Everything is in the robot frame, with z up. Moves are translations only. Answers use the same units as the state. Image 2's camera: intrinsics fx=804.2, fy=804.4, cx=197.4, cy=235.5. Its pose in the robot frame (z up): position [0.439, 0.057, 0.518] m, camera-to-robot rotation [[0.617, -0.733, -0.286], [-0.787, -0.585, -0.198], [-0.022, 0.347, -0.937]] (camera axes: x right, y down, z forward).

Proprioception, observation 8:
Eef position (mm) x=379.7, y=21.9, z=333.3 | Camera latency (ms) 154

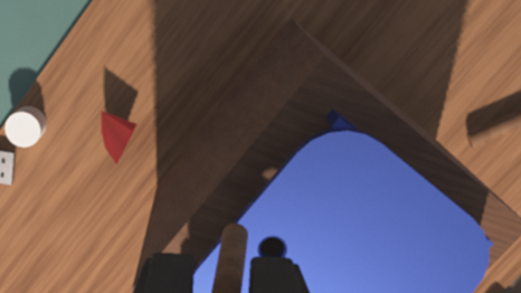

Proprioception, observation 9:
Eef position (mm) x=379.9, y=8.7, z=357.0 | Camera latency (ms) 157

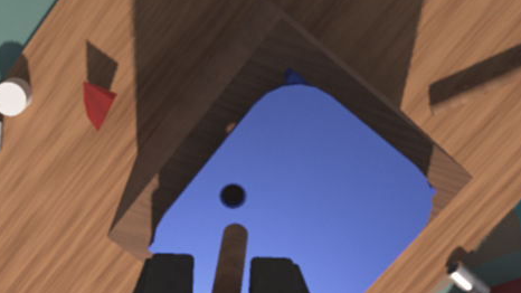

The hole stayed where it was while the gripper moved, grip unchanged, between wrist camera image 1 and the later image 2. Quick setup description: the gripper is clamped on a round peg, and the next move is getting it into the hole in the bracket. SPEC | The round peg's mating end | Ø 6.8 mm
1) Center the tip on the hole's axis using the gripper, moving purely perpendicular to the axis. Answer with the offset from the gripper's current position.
x=0.0, y=0.0, z=0.0
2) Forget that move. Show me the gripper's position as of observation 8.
x=379.7, y=21.9, z=333.3
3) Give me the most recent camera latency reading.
157 ms
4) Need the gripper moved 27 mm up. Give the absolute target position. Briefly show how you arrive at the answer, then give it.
Now at x=379.9, y=8.7, z=357.0
Move by x=0.0, y=0.0, z=27.0
x: 379.9 + 0.0 = 379.9
y: 8.7 + 0.0 = 8.7
z: 357.0 + 27.0 = 384.0
Answer: x=379.9, y=8.7, z=384.0
